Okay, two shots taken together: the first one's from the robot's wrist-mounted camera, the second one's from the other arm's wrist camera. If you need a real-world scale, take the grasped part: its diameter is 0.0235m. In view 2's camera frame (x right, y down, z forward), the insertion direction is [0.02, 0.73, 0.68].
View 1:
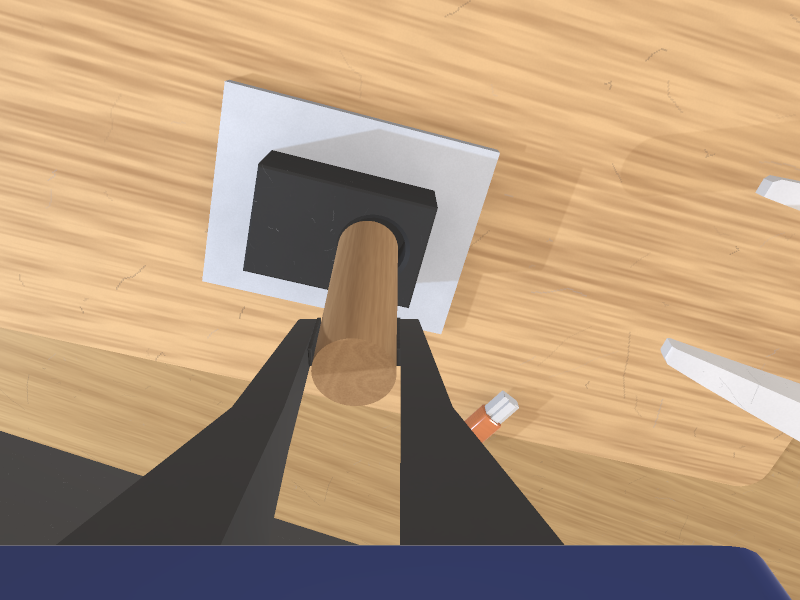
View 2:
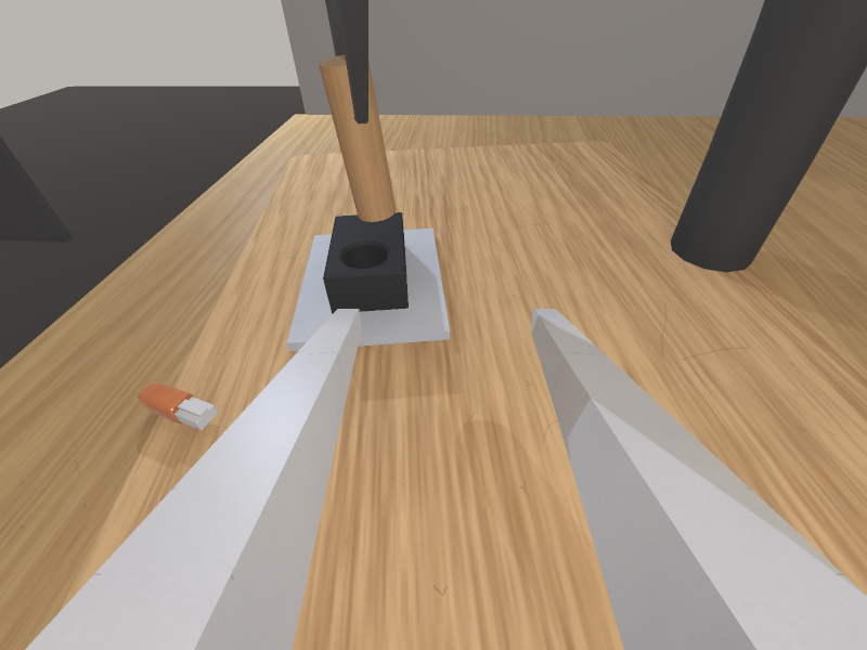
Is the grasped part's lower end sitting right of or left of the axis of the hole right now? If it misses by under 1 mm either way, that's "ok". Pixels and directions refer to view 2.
Right
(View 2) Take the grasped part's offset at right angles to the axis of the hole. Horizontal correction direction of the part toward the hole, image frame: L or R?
L
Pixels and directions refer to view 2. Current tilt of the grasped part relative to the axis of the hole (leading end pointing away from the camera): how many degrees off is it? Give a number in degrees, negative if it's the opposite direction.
0.7
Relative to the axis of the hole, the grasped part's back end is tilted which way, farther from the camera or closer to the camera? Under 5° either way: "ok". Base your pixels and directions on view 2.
ok
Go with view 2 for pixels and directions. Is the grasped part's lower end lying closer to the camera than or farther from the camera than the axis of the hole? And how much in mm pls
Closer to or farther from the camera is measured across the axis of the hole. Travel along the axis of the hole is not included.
2 mm farther
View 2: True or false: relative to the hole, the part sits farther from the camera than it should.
True
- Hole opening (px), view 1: (373, 250)
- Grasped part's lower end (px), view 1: (368, 248)
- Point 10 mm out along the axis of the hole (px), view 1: (372, 258)
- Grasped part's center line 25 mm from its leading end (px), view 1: (364, 279)
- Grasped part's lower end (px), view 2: (376, 211)
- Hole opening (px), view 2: (365, 254)
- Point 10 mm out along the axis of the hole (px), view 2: (362, 240)
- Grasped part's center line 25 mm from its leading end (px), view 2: (368, 171)
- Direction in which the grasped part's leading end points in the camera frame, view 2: [0.10, 0.71, 0.70]
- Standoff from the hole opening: 27 mm
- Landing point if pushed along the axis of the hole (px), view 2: (381, 250)
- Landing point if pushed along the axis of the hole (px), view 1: (371, 226)
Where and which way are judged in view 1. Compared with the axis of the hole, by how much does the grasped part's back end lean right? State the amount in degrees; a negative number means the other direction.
0.7
